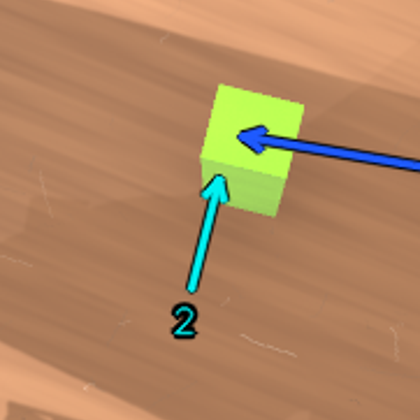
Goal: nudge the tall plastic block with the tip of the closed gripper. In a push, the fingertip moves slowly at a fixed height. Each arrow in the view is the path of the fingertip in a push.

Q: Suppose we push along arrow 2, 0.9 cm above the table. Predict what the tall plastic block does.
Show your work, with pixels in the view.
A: The push goes from (191, 289) to (219, 179).
In the view, it goes mostly up.
The center of mass is at (249, 156). Projected to the push's height, it's at (247, 174).
The push's line passes left of the center of mass.
Pushing up, left of the center of mass, turns it clockwise.
Answer: It slides, and turns clockwise by about 35° (seen from above).
